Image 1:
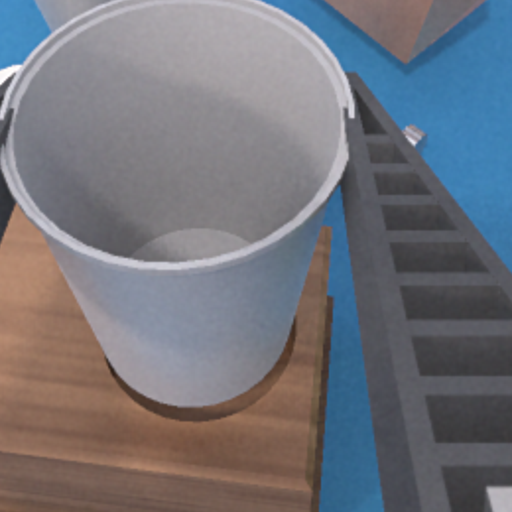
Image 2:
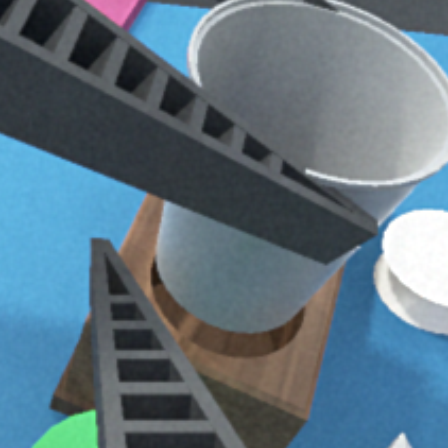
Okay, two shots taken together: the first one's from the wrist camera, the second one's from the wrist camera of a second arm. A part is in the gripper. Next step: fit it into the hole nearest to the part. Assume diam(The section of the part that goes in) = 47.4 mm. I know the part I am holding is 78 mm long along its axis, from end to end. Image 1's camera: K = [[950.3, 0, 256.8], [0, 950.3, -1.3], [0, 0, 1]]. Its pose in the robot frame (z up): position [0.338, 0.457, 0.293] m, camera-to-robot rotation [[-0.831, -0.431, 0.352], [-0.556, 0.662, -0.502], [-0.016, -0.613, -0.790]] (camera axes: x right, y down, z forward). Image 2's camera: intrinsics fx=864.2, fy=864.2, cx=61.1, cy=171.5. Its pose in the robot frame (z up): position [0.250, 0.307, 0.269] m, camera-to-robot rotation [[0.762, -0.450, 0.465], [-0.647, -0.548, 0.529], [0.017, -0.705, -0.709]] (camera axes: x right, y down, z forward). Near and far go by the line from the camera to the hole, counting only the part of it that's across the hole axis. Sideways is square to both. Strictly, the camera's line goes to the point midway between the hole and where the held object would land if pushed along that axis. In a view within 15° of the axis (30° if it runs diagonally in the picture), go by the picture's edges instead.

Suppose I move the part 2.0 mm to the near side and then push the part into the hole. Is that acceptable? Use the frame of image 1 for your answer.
No. That move goes the wrong way. Shift the part 2.0 mm to the far side. Then push it straight in.
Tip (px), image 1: [195, 310]
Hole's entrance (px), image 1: [199, 323]
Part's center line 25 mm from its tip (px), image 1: [190, 257]
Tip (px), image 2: [231, 265]
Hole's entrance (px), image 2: [227, 287]
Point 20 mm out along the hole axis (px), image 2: [246, 250]
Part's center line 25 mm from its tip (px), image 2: [256, 214]
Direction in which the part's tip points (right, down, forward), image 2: [-0.15, 0.66, 0.74]
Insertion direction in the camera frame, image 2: [-0.14, 0.66, 0.74]
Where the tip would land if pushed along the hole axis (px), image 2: [221, 284]
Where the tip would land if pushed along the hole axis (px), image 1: [197, 330]
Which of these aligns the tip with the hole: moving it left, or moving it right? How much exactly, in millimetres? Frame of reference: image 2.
2.1 mm right
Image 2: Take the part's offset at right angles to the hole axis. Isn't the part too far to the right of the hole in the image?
No
